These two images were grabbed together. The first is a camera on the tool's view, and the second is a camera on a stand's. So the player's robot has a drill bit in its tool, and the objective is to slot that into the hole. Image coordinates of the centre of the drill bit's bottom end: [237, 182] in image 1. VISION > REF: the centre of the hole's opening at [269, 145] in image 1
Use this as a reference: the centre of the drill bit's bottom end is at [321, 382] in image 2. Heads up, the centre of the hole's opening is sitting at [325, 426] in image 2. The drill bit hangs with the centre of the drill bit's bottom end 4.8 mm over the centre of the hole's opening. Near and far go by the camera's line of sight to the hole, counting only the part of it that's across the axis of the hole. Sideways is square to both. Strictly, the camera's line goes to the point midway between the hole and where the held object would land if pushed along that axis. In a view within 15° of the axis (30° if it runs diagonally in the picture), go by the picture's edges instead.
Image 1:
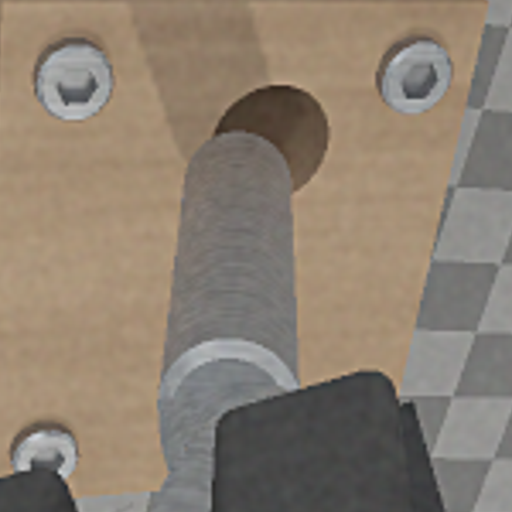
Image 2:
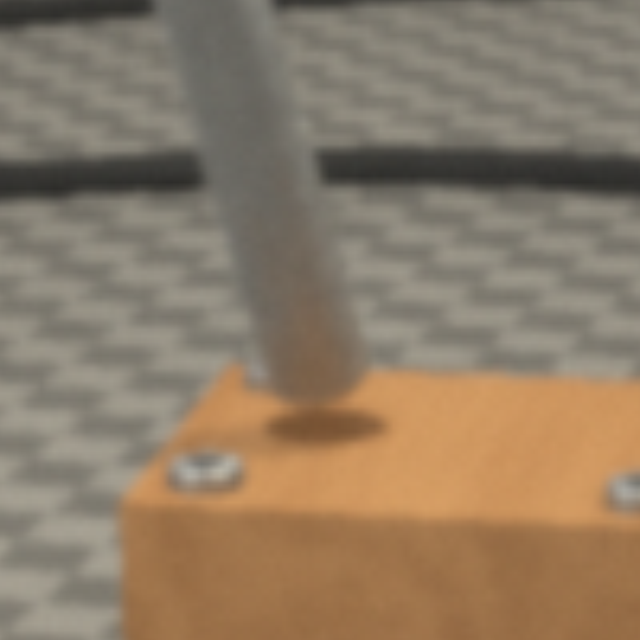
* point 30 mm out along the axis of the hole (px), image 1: [412, 350]
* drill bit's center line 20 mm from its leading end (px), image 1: [234, 273]
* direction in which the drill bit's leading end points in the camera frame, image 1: [0.03, -0.55, 0.83]
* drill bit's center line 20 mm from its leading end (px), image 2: [259, 165]
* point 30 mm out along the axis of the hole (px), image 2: [321, 46]
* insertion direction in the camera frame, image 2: [0.02, 0.91, 0.42]
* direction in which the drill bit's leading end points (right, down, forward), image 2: [0.25, 0.71, 0.66]
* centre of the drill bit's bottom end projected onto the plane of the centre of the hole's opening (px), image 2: [321, 441]
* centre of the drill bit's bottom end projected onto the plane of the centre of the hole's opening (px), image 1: [218, 153]
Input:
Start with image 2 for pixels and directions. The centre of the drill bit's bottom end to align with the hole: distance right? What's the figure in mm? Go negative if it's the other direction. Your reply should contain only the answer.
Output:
0.3
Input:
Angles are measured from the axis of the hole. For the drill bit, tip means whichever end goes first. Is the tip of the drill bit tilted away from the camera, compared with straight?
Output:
Yes
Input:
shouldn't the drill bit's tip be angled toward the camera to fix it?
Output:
yes
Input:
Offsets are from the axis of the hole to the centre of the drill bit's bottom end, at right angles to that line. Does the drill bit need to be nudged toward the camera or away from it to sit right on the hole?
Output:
Away from it
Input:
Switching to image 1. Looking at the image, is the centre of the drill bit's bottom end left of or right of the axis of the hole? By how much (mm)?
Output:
3.6 mm left
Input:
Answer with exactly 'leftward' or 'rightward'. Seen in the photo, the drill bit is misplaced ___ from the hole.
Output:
leftward
